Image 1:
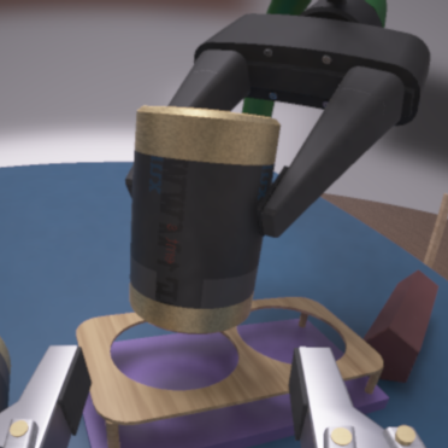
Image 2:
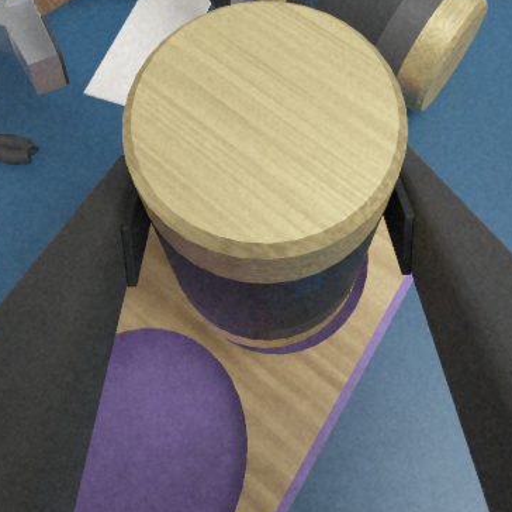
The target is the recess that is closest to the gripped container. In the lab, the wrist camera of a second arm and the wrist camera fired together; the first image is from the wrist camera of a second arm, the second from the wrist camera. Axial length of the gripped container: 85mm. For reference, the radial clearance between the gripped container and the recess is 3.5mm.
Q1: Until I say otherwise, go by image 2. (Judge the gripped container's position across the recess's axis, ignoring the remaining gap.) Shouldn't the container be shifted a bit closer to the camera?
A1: No
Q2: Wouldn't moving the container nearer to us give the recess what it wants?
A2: No
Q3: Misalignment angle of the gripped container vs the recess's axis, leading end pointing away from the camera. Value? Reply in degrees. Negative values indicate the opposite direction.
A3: 0
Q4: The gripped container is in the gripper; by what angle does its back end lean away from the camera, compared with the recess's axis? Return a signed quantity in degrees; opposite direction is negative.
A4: 0
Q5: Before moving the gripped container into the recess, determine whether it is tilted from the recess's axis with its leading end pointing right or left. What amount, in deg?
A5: 0 deg
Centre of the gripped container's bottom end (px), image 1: (190, 304)
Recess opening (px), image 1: (174, 348)
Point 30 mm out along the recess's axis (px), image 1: (178, 291)
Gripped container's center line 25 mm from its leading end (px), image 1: (195, 252)
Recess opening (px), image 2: (276, 249)
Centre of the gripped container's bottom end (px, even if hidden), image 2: (266, 246)
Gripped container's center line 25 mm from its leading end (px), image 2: (266, 216)
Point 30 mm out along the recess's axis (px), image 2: (277, 218)
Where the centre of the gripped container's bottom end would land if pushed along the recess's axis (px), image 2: (266, 267)
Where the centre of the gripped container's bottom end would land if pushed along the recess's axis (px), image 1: (186, 346)
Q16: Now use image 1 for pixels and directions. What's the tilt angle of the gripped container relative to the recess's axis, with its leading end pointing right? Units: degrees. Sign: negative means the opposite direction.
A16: 0
